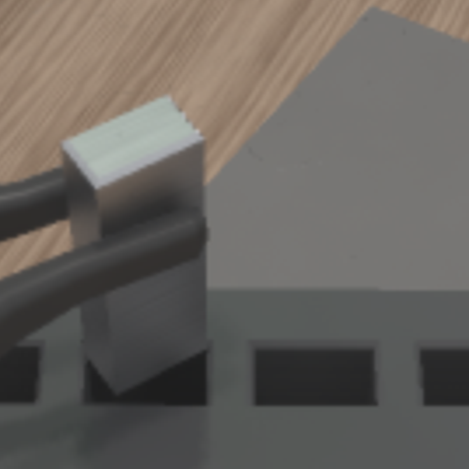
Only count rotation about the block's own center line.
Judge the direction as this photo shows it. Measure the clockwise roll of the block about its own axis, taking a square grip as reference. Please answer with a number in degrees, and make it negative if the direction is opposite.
-4
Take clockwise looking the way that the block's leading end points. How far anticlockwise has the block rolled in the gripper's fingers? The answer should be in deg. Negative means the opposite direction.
4
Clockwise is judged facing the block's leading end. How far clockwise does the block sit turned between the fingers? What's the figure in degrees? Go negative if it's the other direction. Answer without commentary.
4
